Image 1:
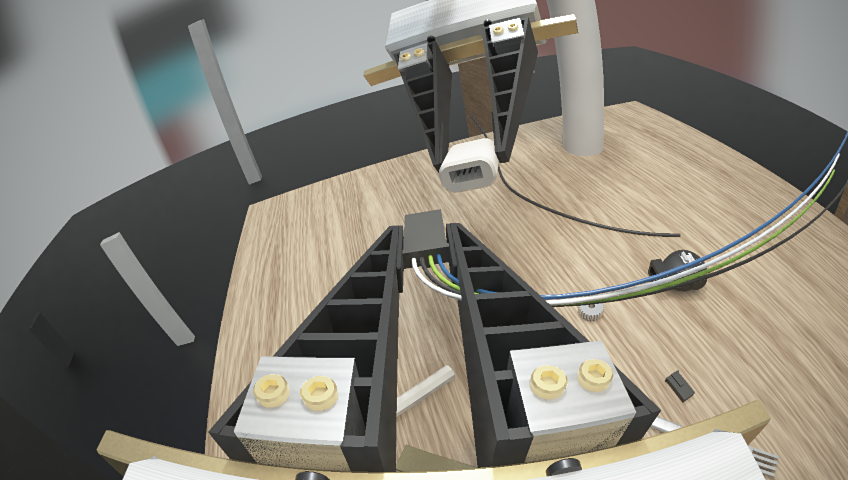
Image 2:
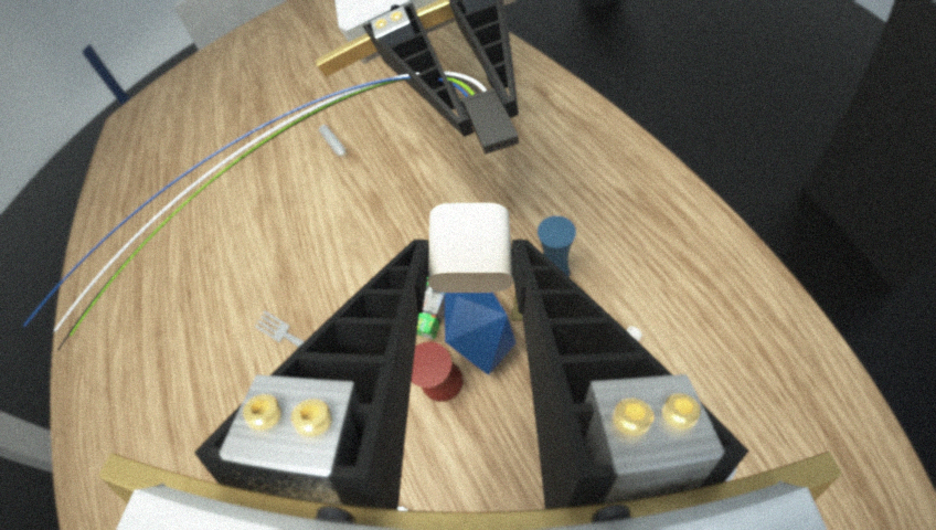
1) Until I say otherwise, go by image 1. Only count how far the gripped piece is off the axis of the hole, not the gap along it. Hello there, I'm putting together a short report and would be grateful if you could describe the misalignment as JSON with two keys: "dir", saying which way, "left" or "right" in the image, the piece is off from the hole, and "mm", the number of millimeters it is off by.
{"dir": "left", "mm": 8.7}
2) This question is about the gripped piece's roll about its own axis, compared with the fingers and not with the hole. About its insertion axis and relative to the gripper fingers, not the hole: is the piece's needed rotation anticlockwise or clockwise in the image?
clockwise
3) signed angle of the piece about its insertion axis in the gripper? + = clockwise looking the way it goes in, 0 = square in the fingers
-7°
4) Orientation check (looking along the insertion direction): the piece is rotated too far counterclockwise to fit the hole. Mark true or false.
False
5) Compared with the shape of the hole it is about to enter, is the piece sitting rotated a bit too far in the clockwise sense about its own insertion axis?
Yes
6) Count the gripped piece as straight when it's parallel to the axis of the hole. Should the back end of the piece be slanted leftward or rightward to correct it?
It should be slanted leftward.
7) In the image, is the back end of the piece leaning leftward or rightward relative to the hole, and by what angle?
Rightward, 13°
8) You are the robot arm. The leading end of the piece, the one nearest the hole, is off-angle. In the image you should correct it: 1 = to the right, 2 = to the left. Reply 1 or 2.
1
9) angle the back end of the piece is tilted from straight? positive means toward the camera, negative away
+10°
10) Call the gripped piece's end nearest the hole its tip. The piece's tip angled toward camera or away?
away
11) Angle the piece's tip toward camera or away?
toward
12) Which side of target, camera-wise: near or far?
Far.
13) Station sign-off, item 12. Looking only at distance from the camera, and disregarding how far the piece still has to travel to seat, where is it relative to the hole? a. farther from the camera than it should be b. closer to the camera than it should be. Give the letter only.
a
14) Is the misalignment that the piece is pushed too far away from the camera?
Yes
